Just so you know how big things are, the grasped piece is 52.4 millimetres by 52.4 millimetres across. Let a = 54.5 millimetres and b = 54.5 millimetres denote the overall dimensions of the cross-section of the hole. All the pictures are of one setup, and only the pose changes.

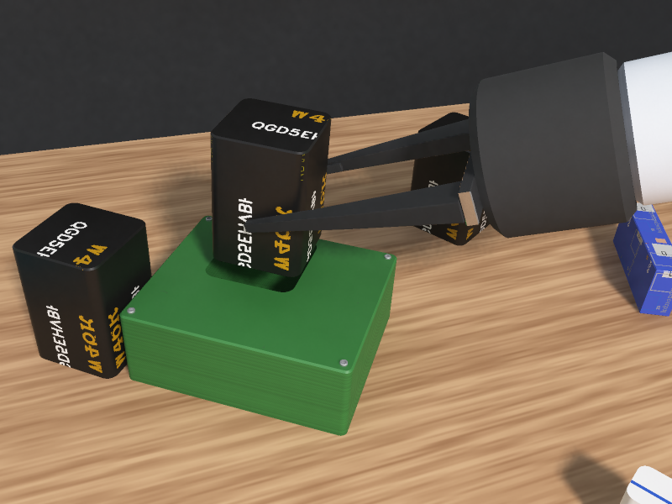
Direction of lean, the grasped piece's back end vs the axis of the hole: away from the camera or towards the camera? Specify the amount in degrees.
Towards, 1°

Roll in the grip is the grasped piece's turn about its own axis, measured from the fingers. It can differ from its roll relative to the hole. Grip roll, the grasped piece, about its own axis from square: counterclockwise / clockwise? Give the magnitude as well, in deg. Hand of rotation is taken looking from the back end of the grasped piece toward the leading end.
Counterclockwise, 2°

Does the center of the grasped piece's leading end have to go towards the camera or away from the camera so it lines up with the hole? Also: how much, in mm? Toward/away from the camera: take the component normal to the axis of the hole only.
Away, 3 mm
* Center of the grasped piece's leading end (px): (268,244)
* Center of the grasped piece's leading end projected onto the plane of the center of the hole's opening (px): (268,260)
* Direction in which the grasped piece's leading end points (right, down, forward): [-0.08, 0.81, 0.58]

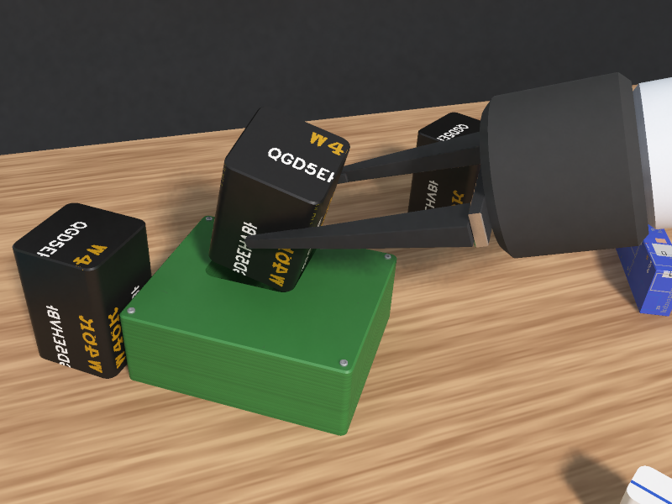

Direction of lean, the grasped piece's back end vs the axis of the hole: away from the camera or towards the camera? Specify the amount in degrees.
Towards, 18°

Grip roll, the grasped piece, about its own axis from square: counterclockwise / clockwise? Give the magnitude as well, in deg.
Counterclockwise, 2°

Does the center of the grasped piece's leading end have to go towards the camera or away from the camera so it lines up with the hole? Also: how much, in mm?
Away, 3 mm
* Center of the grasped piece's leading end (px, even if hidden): (265,245)
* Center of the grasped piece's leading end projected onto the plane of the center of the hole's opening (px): (265,261)
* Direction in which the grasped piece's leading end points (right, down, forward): [-0.24, 0.59, 0.77]

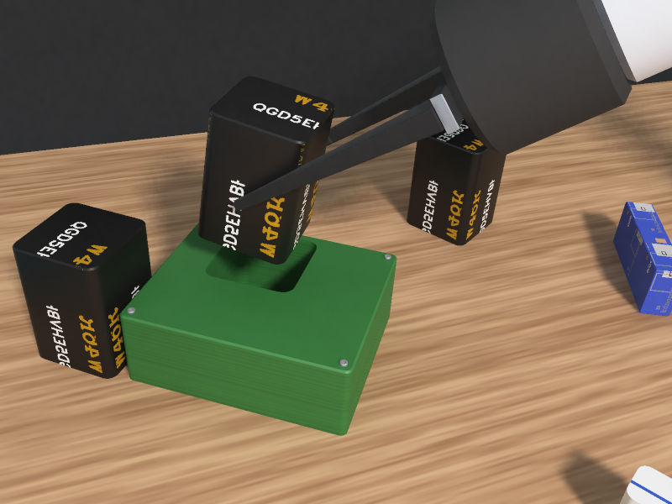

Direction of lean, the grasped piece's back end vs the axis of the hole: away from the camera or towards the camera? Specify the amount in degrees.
Towards, 4°

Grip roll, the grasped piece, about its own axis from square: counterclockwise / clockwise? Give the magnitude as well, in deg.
Counterclockwise, 1°

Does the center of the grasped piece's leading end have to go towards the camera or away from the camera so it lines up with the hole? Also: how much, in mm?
Away, 3 mm
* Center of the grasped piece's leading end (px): (255,227)
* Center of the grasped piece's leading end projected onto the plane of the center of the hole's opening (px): (256,261)
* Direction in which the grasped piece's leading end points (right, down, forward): [-0.20, 0.77, 0.61]

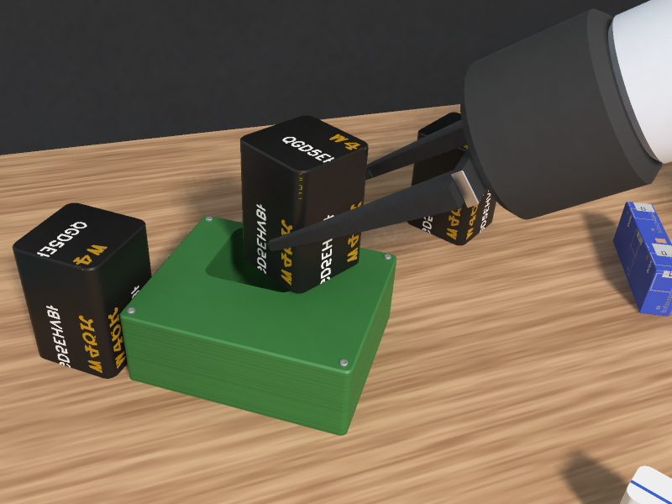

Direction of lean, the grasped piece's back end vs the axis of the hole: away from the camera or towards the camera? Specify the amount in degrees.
0°

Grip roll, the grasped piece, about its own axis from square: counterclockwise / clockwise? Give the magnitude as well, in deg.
Clockwise, 22°

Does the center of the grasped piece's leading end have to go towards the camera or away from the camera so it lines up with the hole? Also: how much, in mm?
Away, 2 mm
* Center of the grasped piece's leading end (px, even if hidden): (301,259)
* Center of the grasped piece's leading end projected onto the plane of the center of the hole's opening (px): (301,260)
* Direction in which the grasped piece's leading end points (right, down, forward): [-0.05, 0.82, 0.57]

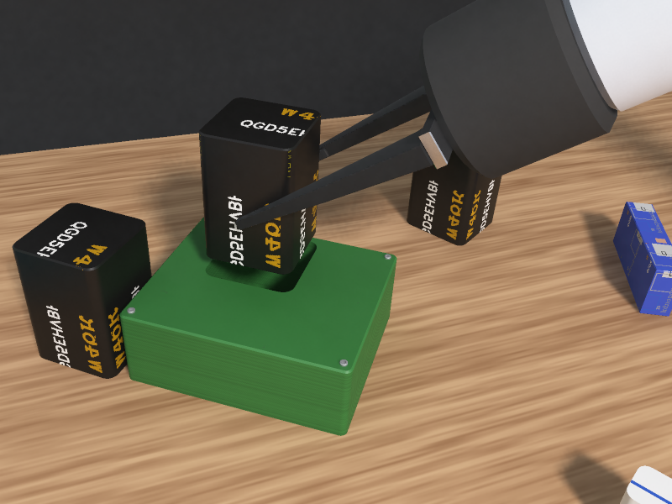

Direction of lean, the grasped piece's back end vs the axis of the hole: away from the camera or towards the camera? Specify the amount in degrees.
0°

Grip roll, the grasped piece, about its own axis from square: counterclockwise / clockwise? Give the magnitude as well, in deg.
0°

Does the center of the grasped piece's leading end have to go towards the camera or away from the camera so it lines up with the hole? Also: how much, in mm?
0 mm
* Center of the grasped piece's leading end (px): (262,242)
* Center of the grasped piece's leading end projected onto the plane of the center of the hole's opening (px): (262,258)
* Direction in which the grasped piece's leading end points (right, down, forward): [-0.05, 0.82, 0.57]

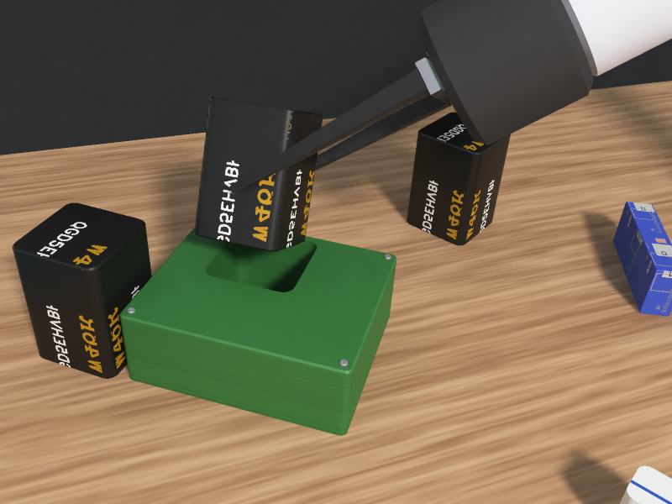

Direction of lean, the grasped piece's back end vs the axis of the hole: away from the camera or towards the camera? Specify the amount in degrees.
Away, 24°

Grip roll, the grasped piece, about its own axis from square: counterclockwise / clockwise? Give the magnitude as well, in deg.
Clockwise, 1°

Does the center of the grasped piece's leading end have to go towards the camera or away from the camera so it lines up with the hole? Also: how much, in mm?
Towards, 3 mm
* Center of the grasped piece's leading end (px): (251,238)
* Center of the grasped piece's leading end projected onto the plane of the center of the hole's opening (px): (251,255)
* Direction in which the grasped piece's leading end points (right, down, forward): [-0.15, 0.97, 0.18]

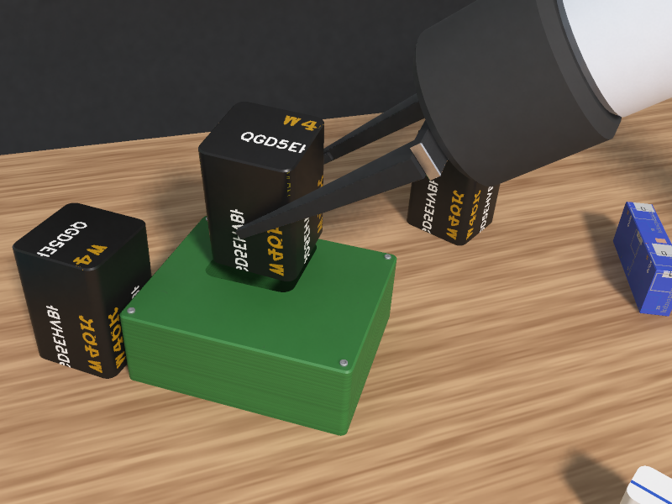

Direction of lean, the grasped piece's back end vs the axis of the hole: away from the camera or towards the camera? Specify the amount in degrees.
Towards, 8°

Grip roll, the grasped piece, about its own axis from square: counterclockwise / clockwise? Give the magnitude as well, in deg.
0°

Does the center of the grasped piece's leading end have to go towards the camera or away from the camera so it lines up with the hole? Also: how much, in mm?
Towards, 1 mm
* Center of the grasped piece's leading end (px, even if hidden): (268,243)
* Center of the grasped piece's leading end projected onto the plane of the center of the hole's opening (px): (268,257)
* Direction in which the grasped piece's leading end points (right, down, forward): [-0.02, 0.73, 0.69]

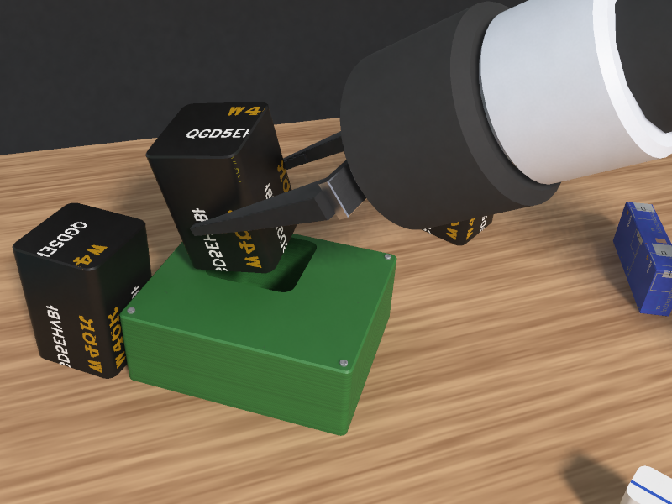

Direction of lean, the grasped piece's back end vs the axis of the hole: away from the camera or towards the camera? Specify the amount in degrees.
Towards, 4°

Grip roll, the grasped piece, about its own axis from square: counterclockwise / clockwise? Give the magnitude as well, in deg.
Counterclockwise, 17°

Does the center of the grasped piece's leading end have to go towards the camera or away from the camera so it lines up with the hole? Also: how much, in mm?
Away, 2 mm
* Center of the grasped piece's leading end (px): (247,241)
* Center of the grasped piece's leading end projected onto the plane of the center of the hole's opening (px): (247,259)
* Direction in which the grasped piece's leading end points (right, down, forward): [0.18, 0.75, 0.64]
